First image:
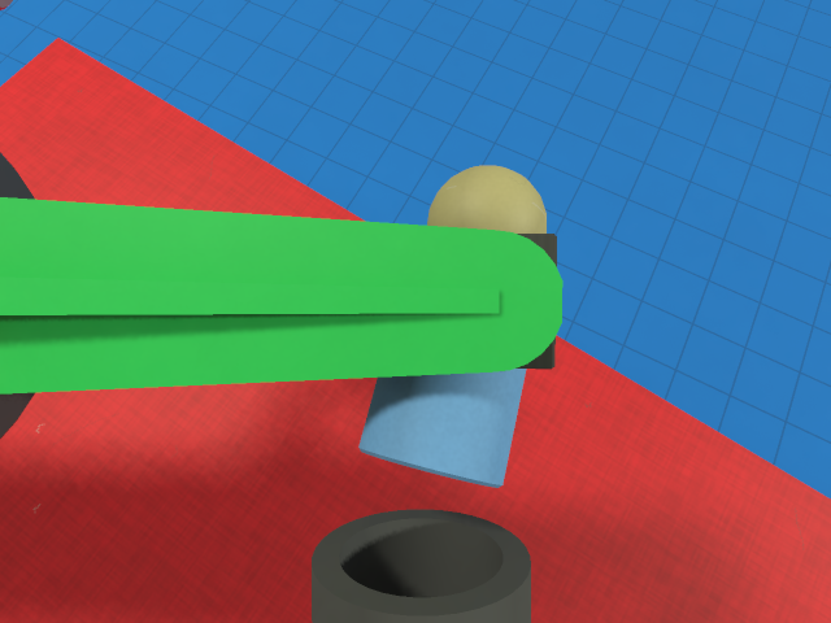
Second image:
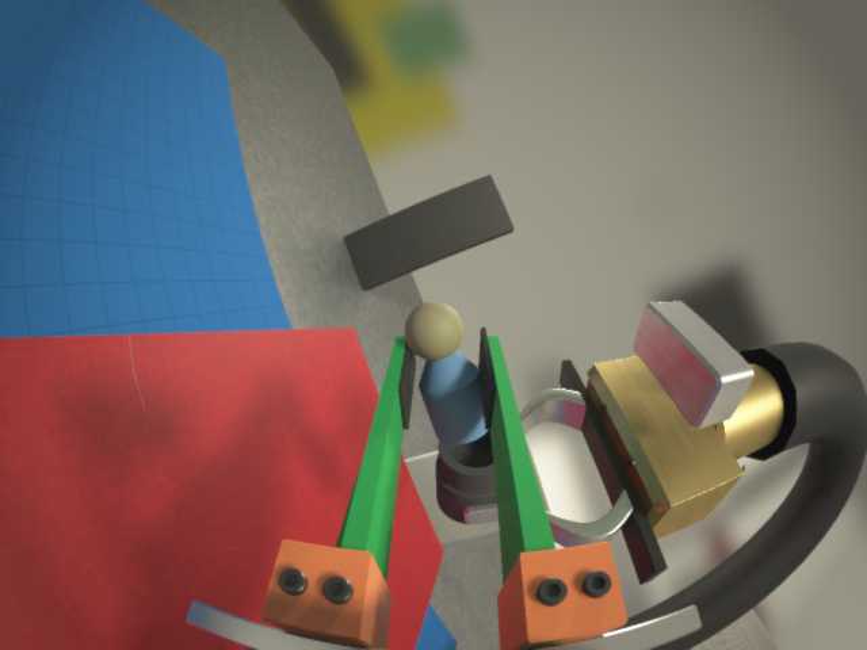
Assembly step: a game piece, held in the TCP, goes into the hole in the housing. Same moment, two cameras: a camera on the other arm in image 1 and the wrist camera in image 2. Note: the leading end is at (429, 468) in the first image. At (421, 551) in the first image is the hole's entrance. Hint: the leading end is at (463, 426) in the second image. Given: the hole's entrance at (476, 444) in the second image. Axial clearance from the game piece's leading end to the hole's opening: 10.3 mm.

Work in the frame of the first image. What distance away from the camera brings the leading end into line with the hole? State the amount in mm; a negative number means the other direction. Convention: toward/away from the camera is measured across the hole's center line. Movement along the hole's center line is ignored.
-5.4
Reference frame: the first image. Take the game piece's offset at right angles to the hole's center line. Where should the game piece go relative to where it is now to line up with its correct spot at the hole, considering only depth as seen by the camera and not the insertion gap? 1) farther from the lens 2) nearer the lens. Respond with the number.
2
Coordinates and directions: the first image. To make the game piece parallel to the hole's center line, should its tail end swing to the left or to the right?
left
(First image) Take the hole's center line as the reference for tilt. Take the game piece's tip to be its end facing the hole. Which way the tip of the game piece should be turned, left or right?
It should be turned to the right.
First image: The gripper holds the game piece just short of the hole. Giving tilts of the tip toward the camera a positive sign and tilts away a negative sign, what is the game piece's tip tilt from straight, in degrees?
+15°
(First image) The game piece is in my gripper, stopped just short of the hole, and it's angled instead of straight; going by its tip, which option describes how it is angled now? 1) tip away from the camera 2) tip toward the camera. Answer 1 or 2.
2
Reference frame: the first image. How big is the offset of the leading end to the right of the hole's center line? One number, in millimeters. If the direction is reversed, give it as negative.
+1.2
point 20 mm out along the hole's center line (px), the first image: (420, 413)
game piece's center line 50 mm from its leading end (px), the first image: (497, 179)
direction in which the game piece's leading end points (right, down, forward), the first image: [-0.24, 0.94, -0.23]
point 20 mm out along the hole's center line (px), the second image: (479, 411)
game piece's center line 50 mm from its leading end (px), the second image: (426, 306)
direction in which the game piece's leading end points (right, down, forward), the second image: [0.28, 0.91, 0.29]
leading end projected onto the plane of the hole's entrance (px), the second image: (462, 443)
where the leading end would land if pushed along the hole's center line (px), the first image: (429, 535)
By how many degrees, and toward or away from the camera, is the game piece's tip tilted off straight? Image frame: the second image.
12 degrees, toward the camera.
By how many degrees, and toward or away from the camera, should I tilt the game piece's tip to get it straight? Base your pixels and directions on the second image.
12 degrees, away from the camera.
